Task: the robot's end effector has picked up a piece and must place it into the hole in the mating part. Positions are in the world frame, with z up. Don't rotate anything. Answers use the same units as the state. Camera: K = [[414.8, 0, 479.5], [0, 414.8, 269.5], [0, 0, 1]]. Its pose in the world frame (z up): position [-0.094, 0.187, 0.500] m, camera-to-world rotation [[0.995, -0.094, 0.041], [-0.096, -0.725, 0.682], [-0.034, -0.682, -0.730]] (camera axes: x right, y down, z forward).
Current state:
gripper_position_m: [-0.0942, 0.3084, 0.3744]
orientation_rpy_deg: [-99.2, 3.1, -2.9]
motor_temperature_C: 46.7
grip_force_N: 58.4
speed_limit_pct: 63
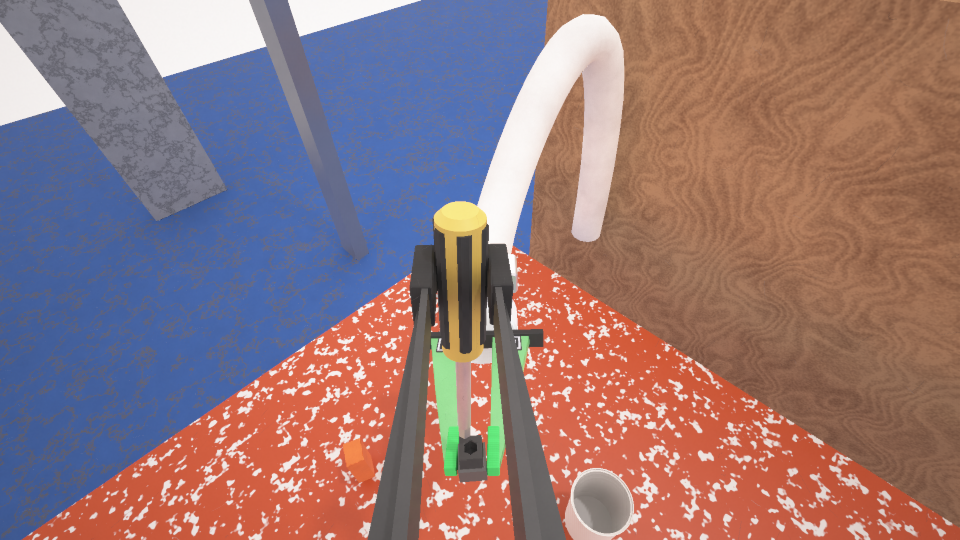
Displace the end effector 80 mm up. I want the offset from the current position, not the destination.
[0.0000, 0.0000, 0.0800]

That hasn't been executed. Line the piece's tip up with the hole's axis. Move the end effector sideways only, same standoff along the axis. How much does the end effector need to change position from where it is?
[0.0026, -0.0050, 0.0008]
